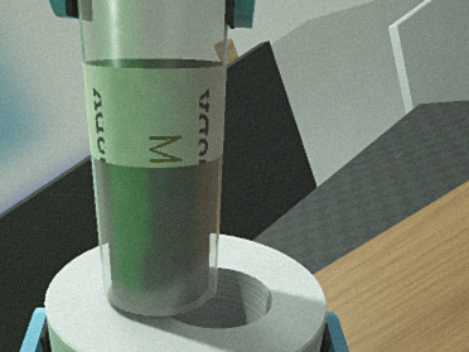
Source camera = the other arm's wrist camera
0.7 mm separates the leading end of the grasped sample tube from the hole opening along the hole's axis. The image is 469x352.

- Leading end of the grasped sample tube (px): [160, 290]
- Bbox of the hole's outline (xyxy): [154, 267, 272, 328]
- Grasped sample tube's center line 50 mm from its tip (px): [155, 65]
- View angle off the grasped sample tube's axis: 62 degrees
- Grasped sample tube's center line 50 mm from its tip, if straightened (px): [157, 66]
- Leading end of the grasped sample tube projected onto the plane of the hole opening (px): [160, 292]
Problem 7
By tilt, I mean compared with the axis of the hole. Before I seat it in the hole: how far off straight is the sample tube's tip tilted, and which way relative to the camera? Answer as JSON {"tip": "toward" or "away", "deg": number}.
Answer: {"tip": "toward", "deg": 2}
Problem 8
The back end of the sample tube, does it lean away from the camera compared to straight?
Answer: Yes
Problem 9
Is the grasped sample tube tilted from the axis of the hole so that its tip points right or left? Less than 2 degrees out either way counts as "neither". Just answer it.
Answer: neither
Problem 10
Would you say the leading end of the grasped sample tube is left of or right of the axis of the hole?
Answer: Left
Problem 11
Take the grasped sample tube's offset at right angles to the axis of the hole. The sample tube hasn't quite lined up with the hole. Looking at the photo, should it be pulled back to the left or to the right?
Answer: It should be pulled back to the right.
